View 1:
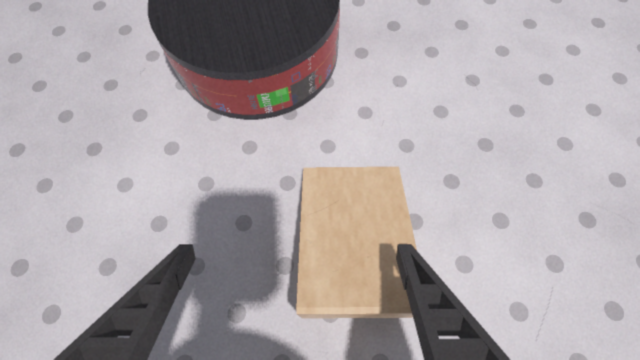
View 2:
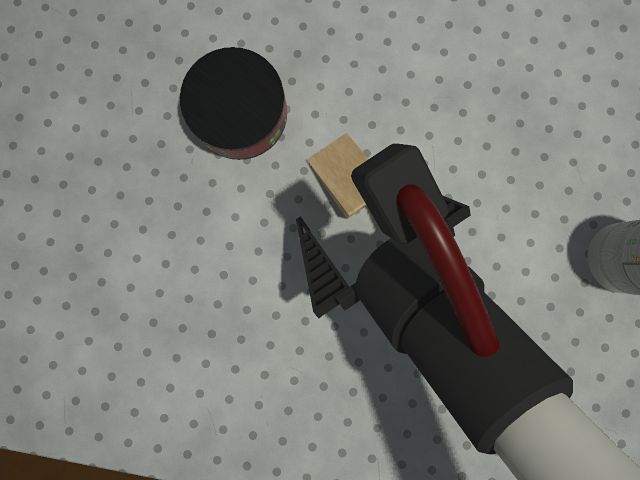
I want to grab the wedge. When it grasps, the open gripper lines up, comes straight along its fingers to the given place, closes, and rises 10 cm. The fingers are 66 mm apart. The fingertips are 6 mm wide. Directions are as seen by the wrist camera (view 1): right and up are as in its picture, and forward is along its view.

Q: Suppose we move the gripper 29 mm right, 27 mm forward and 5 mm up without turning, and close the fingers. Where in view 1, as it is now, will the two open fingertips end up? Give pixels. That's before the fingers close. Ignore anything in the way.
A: (289, 225) and (454, 225)

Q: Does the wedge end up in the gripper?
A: Yes.

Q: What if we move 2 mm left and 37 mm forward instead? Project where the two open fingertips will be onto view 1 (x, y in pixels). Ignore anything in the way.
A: (217, 235) and (373, 234)

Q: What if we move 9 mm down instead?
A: (194, 279) and (396, 279)
